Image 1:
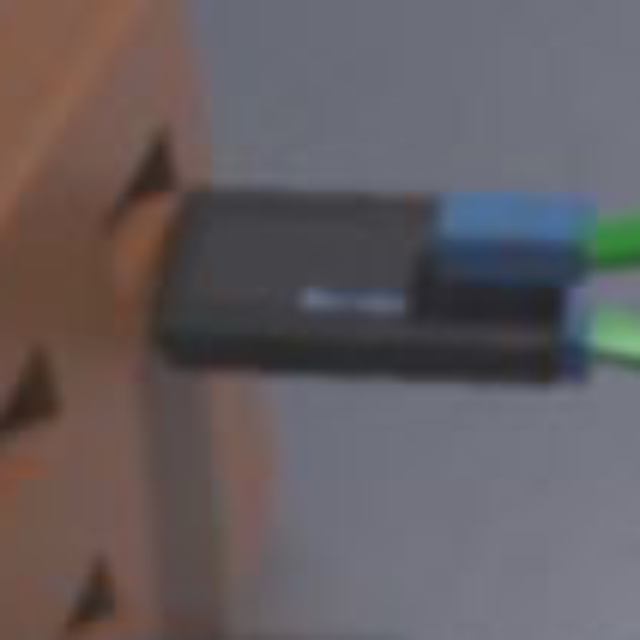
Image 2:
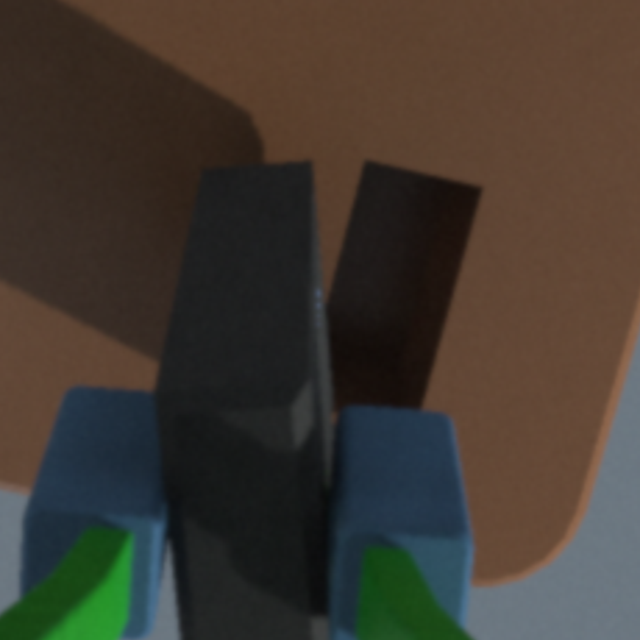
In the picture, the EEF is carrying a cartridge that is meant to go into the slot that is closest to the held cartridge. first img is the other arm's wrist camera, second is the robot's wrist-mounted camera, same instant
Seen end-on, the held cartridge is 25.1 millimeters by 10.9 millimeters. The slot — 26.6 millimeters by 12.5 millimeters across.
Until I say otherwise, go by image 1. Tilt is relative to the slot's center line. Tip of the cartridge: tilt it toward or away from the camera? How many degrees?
Away, 4°
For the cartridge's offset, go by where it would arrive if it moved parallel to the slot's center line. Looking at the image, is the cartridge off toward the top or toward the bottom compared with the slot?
It's off toward the bottom of the image.
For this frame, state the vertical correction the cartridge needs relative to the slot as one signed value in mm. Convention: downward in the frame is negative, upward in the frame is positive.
+10 mm
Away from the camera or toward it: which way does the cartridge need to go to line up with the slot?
toward
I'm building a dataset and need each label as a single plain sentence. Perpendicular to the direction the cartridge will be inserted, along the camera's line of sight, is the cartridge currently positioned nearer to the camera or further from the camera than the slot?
It is positioned further from the camera.
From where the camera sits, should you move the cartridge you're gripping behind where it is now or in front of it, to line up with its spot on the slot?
In front
